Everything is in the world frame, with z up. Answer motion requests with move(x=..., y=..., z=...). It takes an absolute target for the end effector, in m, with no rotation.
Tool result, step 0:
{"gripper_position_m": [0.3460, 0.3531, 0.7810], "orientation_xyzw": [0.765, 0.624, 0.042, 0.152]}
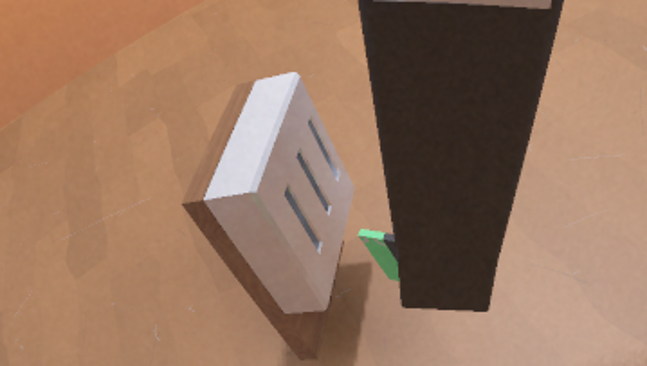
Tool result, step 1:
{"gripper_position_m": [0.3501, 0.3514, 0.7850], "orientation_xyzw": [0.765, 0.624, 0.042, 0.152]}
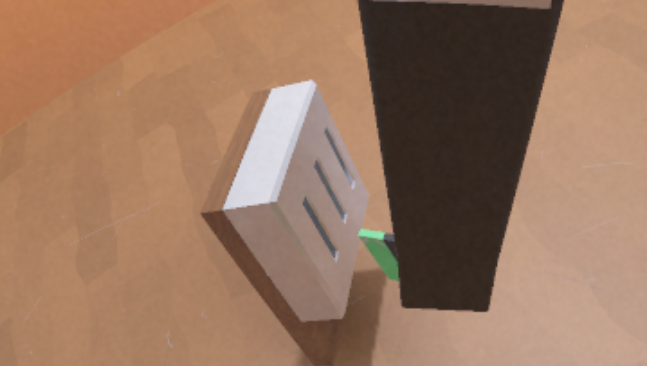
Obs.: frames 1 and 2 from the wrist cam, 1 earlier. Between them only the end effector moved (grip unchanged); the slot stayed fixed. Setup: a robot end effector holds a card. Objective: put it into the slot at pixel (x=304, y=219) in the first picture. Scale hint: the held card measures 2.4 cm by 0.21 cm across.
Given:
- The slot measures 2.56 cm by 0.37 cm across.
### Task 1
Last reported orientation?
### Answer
[0.765, 0.624, 0.042, 0.152]
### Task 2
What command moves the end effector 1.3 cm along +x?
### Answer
move(x=0.3631, y=0.3514, z=0.7850)
